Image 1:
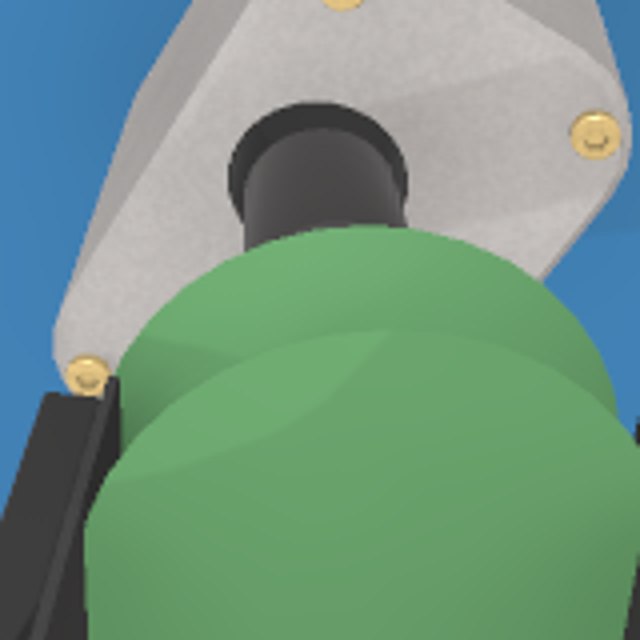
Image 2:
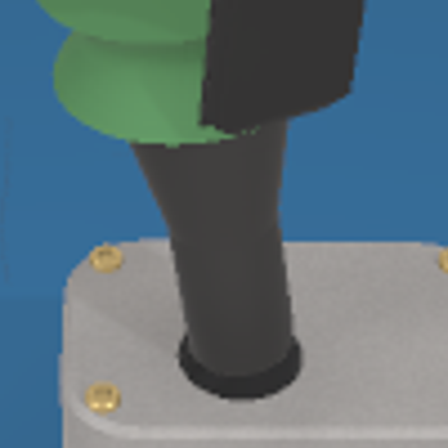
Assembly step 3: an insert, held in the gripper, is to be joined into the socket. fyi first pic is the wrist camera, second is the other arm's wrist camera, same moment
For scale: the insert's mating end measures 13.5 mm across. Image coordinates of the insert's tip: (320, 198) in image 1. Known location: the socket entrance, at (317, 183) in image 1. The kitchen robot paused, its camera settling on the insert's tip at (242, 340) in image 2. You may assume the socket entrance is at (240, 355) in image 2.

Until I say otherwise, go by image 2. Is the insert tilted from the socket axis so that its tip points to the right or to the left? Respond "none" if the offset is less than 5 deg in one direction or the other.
Right

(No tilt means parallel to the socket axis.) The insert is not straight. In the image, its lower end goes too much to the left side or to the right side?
right
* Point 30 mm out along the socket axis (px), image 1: (298, 382)
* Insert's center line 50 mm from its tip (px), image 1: (367, 522)
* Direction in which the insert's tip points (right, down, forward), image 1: [-0.08, -0.45, 0.89]
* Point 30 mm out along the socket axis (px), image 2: (250, 173)
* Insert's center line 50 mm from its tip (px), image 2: (190, 12)
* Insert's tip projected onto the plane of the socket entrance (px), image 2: (241, 352)
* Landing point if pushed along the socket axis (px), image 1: (321, 187)

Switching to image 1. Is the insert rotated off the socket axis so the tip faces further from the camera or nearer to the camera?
Further

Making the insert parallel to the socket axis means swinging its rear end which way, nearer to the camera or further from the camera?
Further
